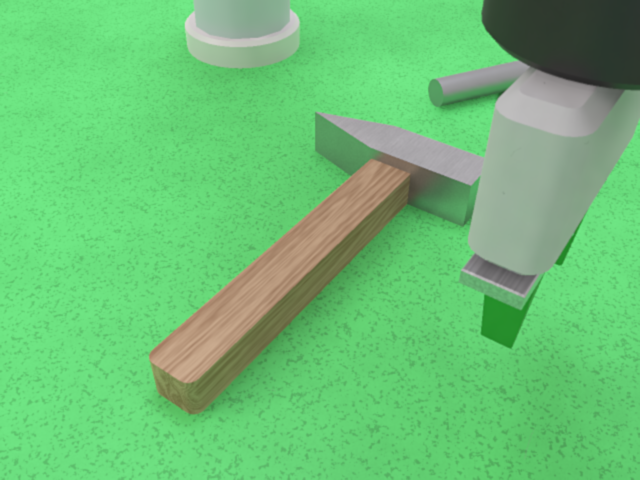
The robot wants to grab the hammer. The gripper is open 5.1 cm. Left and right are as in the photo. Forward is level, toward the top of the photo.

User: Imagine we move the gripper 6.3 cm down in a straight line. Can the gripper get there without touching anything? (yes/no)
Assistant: no
